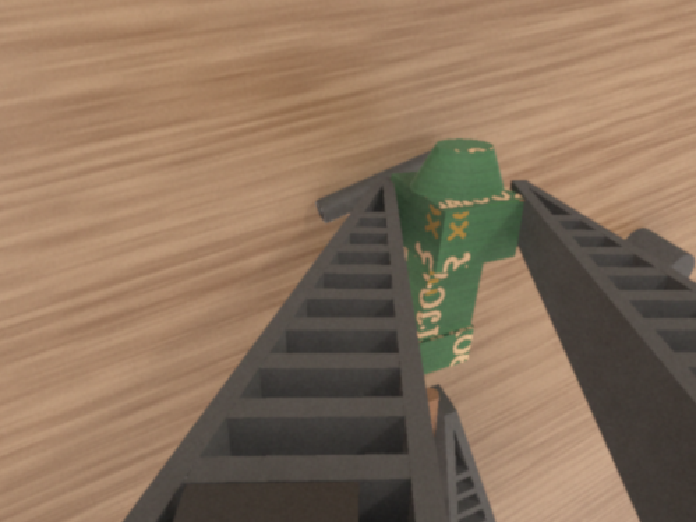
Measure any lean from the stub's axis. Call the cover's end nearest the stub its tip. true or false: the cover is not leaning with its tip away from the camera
true
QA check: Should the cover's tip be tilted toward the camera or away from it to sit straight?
The tip should be tilted 2° away from the camera.
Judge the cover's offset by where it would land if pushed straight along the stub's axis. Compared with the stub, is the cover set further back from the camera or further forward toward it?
Further back
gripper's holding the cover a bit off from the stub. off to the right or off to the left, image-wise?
to the right
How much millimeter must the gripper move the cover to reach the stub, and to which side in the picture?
2.0 mm to the left
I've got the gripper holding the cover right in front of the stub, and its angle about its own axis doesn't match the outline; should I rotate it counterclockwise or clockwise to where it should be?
Rotate it 8° clockwise.
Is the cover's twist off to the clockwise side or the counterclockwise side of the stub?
counterclockwise
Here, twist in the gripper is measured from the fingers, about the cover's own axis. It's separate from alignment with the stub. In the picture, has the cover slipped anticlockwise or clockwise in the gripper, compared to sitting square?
anticlockwise
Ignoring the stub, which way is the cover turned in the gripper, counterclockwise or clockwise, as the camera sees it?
It's turned counterclockwise in the gripper.
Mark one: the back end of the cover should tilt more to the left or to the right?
left
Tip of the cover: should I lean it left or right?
Right.
